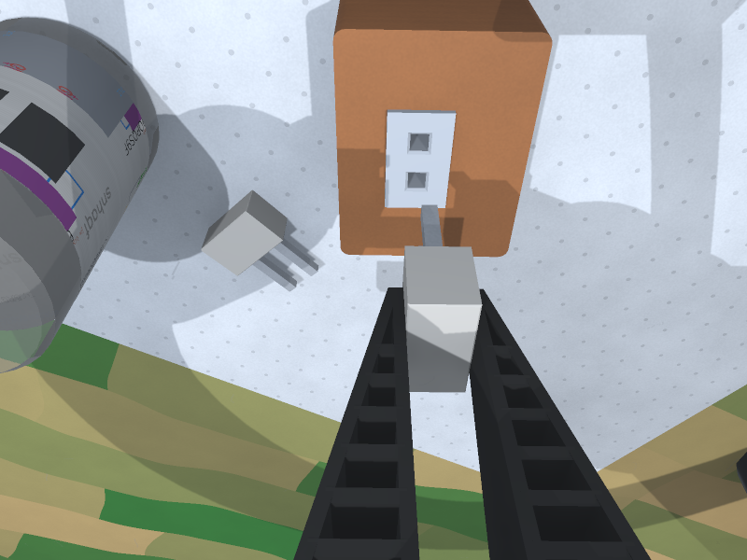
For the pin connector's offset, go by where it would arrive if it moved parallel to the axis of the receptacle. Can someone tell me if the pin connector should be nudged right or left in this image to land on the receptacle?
It should be nudged left.
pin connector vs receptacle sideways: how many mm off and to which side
1 mm, right
